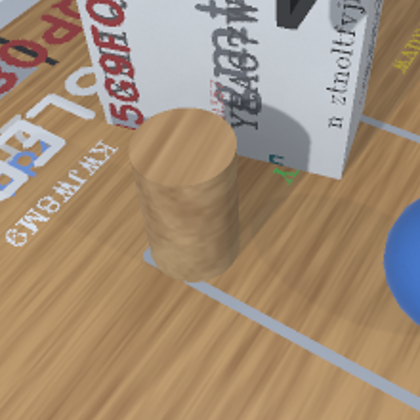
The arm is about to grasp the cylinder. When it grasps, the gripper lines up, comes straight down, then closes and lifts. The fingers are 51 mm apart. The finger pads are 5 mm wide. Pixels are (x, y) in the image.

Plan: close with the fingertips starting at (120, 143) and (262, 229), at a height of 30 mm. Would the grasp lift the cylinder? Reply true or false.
true
